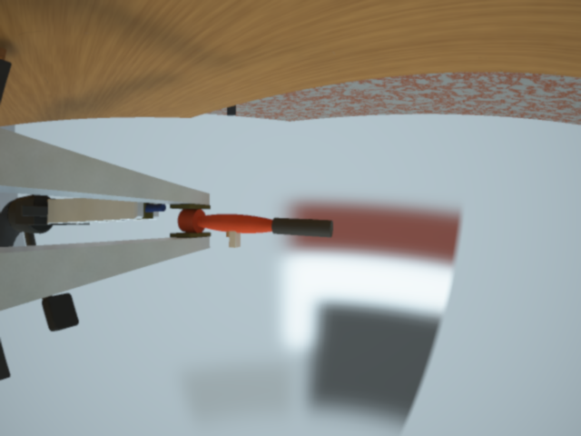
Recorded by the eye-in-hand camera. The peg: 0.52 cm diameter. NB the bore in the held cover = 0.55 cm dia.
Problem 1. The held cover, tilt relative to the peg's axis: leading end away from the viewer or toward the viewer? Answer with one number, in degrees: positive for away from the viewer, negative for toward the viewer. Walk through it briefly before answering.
Leading end at (184, 220)
50 mm back along its center line: (262, 225)
If it were straight, that would be at (263, 219)
The difference has a component of 0.8 px toward the viewer
At about 0.78 px/mm, that's 0.8 / 0.78 = 1.0 mm
Its tail end leans asin(1.0 / 50) = 1° that way, so its leading end points away from the viewer
Final answer: 1

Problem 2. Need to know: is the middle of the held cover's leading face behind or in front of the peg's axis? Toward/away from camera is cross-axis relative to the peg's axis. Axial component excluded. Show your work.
Leading end at (184, 220), peg at (163, 207)
Gap along the axis ≈ 22.5 mm
Pushed straight on, it lands at (157, 220)
Its miss has a component of 6.6 px toward the viewer
Scale that way ≈ 1.05 px/mm
Offset = 6.6 / 1.05 = 6.3 mm
Final answer: In front

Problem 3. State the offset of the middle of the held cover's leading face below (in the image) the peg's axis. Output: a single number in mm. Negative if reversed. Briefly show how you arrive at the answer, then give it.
Leading end at (184, 220), peg at (163, 207)
Gap along the axis ≈ 22.5 mm
Pushed straight on, it lands at (157, 220)
Its miss has a component of 12.9 px toward the bottom of the picture
Scale that way ≈ 1.59 px/mm
Offset = 12.9 / 1.59 = 8.1 mm
Final answer: 8.1

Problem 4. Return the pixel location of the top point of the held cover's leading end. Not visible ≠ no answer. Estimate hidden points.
(184, 208)

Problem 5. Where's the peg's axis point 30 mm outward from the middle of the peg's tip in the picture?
(200, 206)

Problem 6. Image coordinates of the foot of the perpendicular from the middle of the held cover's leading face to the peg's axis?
(190, 206)
